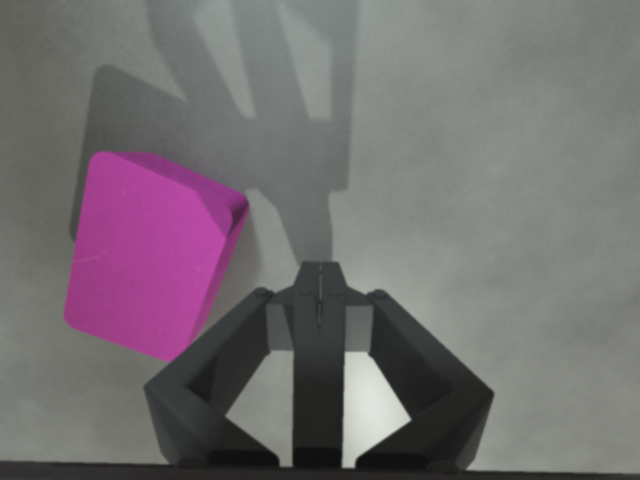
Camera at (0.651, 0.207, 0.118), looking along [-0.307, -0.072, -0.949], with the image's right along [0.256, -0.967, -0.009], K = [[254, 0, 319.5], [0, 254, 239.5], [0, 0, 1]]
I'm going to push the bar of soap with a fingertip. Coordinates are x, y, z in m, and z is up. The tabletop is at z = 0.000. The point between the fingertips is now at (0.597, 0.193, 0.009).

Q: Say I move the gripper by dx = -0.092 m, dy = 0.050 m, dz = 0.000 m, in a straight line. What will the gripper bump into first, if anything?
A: Nothing

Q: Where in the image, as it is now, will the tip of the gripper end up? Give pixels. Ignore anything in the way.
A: (194, 398)

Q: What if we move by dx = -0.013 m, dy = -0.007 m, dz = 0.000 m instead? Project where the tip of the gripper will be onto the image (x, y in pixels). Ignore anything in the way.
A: (326, 305)
